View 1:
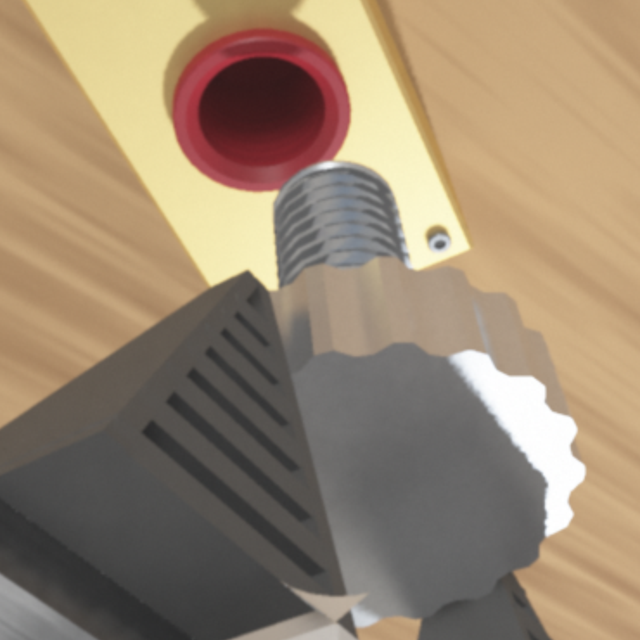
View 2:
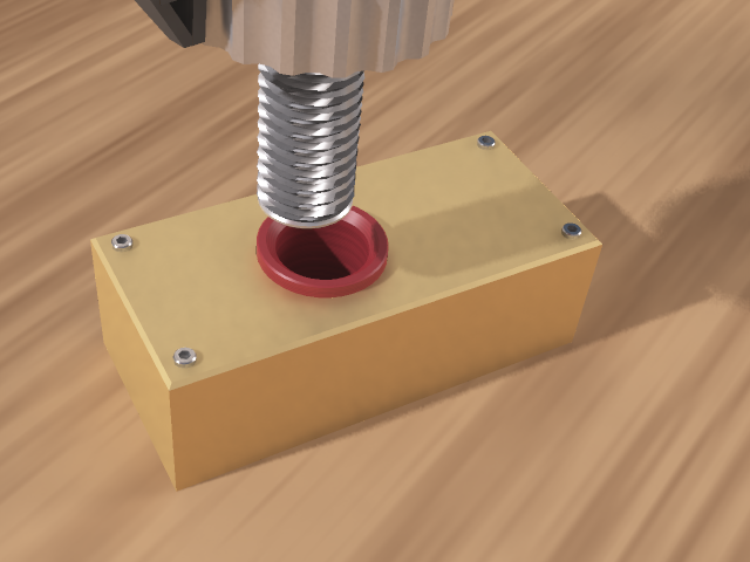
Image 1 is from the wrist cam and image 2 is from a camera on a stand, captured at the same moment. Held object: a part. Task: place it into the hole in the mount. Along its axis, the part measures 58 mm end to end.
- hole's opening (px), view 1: [263, 119]
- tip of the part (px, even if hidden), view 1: [335, 210]
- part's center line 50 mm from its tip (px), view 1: [371, 447]
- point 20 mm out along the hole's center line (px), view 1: [272, 187]
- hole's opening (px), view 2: [322, 240]
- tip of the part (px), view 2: [305, 200]
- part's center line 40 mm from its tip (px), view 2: [314, 22]
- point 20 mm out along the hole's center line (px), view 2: [327, 169]
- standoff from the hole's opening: 1.96 cm
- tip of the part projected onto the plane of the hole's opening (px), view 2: [301, 270]
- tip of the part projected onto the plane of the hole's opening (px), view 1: [321, 143]
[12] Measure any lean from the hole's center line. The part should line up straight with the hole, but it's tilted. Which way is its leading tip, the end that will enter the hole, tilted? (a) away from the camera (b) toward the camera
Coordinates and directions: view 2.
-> b
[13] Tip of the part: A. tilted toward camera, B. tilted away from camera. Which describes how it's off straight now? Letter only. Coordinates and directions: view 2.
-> A
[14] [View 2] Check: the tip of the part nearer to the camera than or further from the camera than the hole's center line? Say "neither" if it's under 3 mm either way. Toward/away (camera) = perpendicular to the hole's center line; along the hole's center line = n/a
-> nearer
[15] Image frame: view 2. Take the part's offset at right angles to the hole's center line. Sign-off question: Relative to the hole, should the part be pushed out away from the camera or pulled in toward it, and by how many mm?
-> Out away from the camera, 10.0 mm
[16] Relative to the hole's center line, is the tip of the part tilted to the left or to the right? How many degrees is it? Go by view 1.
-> right, 1.7°
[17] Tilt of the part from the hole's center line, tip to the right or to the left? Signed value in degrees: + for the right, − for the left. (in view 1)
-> +1.7
